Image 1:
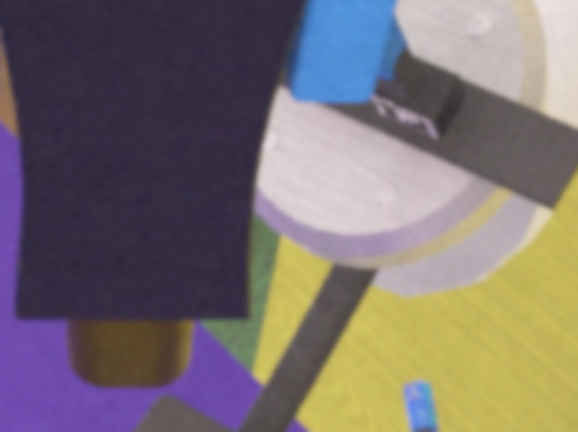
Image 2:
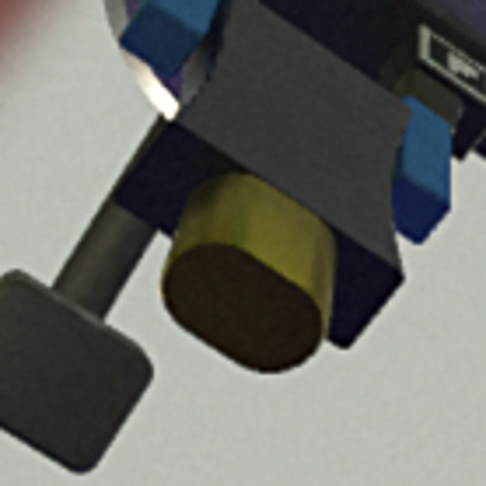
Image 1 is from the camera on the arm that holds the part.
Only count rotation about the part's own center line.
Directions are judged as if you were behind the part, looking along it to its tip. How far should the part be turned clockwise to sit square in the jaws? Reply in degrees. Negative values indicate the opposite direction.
0
